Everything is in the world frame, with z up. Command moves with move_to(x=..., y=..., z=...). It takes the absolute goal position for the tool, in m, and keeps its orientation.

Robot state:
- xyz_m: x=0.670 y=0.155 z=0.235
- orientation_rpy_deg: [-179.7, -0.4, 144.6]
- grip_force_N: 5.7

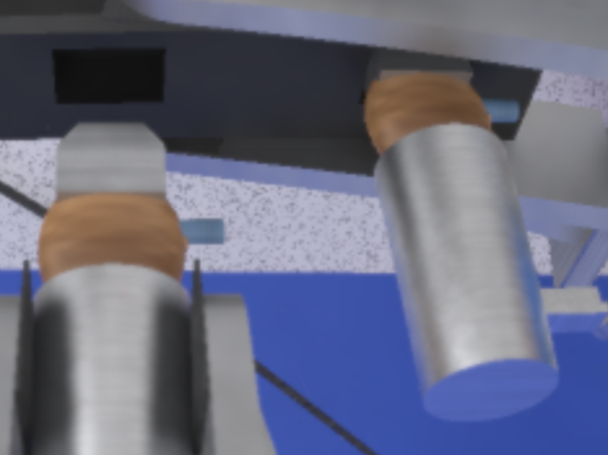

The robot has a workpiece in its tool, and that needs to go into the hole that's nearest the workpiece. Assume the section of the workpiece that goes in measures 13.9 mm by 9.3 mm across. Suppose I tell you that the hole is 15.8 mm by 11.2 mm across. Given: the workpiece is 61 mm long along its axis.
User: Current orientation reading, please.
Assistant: [-179.7, -0.4, 144.6]
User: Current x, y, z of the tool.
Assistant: x=0.670 y=0.155 z=0.235
